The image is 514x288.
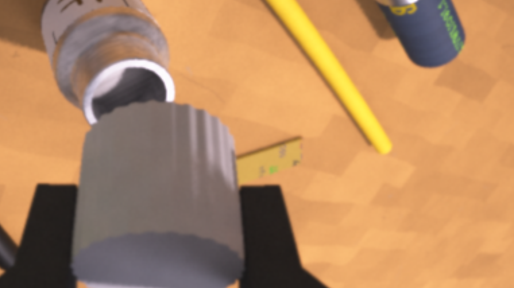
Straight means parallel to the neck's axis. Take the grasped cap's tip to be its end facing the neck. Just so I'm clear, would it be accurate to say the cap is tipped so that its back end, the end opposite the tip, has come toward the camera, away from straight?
No
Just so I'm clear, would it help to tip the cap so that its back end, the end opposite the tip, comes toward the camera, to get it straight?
Yes
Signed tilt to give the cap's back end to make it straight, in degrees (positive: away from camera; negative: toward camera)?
-8°
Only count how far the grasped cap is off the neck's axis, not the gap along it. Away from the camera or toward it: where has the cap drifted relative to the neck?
Toward it
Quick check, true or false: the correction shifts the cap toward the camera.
False
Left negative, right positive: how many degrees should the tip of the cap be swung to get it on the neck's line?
-21°
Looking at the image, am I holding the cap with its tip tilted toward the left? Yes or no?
No
